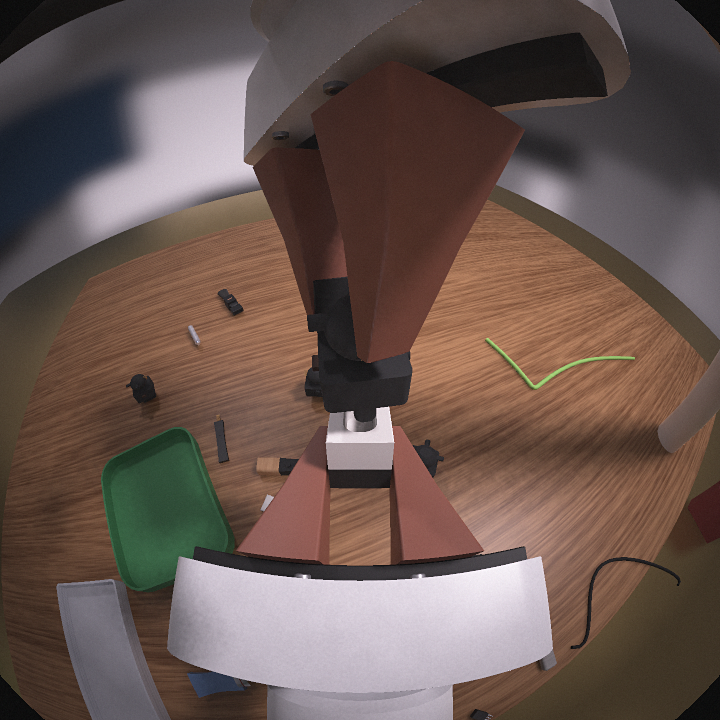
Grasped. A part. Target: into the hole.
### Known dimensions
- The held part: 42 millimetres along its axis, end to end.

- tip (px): (362, 399)
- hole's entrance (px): (359, 410)
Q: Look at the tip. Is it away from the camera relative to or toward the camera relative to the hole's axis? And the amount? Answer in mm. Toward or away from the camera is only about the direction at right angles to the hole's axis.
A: 1 mm toward
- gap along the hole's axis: 6 mm
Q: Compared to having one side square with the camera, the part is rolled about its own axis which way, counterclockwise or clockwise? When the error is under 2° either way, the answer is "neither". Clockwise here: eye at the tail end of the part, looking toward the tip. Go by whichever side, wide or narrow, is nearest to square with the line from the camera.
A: counterclockwise
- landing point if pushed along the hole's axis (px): (362, 411)
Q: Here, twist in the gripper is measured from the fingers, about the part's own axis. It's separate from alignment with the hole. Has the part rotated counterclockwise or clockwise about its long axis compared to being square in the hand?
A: clockwise
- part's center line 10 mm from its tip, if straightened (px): (362, 374)
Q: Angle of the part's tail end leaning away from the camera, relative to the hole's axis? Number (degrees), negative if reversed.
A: -18.3
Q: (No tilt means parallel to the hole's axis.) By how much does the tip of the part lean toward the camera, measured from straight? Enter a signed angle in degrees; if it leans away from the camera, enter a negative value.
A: -18.3°
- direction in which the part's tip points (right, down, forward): [0.02, 0.73, 0.69]
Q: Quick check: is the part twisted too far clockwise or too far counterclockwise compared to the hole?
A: counterclockwise
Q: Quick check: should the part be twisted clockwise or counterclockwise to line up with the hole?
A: clockwise
